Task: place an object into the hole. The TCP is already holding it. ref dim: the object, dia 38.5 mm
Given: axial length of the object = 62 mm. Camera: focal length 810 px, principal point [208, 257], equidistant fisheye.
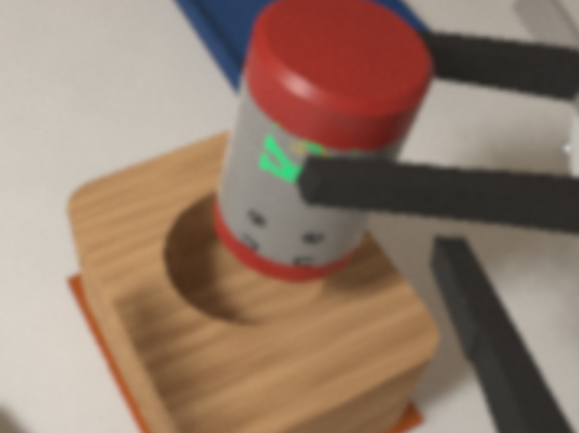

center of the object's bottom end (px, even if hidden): [286, 225]
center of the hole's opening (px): [246, 252]
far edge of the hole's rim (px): [254, 188]
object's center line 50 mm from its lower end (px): [333, 84]
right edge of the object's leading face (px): [349, 237]
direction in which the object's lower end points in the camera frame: [-0.13, 0.57, 0.81]
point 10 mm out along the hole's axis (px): [248, 232]
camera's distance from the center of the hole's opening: 23.4 cm
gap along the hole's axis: 24 mm
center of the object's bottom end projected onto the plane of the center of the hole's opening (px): [278, 275]
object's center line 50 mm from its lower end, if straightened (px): [305, 83]
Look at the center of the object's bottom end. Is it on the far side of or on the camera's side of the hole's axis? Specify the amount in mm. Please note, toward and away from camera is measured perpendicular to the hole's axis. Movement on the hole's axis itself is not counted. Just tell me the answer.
camera's side, 7 mm
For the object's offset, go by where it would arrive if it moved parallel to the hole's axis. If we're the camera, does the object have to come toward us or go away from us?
away from us
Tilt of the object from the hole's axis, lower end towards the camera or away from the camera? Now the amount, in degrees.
towards, 1°
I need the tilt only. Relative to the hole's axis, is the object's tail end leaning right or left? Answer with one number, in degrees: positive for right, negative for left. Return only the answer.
7
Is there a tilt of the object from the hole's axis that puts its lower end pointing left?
yes
